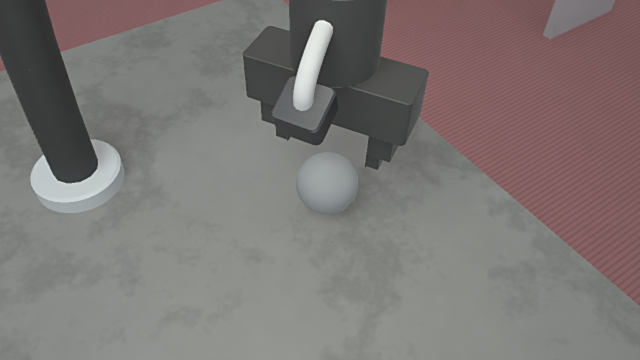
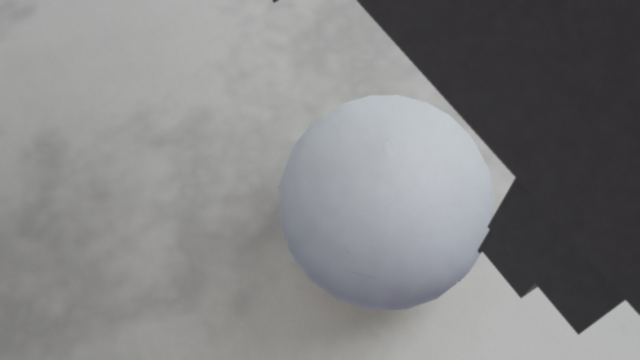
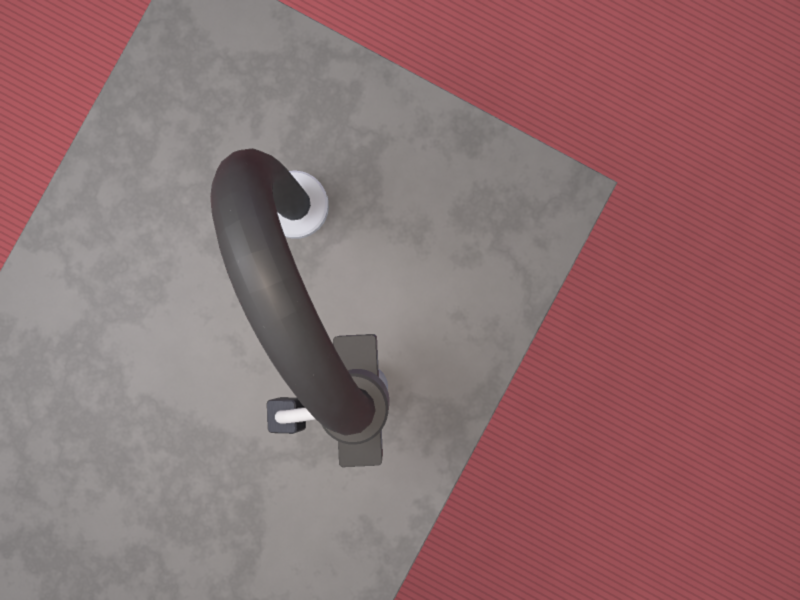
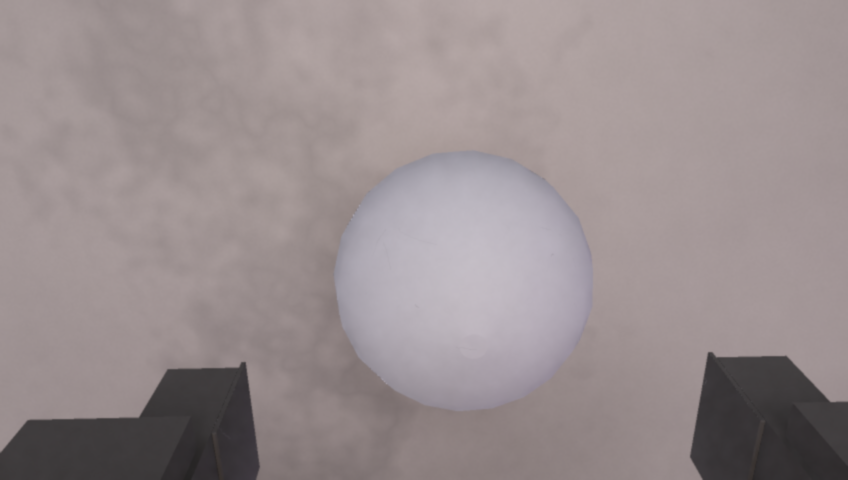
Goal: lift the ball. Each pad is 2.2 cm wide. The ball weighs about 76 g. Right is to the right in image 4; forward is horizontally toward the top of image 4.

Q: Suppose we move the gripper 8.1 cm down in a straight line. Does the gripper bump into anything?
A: Yes.
